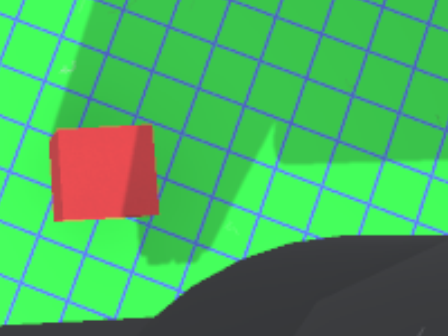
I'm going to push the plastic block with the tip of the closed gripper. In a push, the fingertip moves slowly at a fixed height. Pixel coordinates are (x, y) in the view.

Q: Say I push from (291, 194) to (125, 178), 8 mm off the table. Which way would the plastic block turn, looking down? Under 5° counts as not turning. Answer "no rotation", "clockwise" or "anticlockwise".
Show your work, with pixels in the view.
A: In the view, it goes mostly left.
The center of mass is at (100, 175).
The push's line passes through the center of mass.
Pushing left, through the center of mass, slides it with almost no turn.
Answer: no rotation
